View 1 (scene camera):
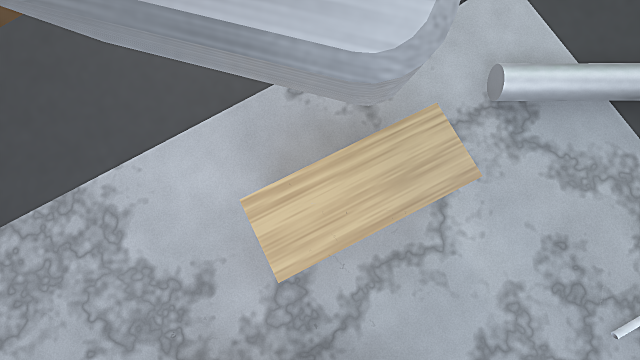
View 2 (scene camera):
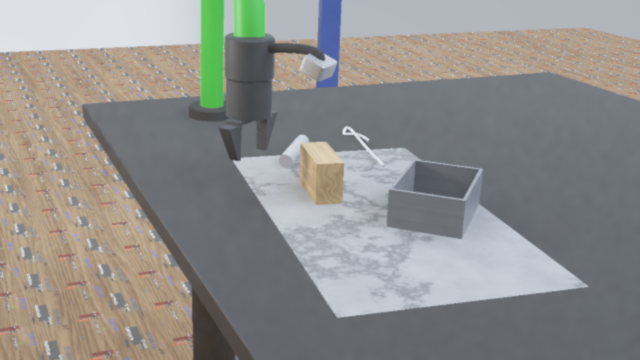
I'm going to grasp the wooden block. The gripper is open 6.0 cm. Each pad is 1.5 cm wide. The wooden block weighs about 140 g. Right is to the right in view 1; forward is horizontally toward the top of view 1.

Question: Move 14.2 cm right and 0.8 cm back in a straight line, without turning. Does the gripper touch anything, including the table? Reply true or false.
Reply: false
